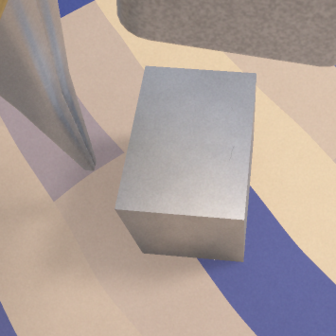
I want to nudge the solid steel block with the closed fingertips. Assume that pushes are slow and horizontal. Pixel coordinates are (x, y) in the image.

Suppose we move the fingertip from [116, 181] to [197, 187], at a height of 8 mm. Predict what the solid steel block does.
It slides along with almost no turn.
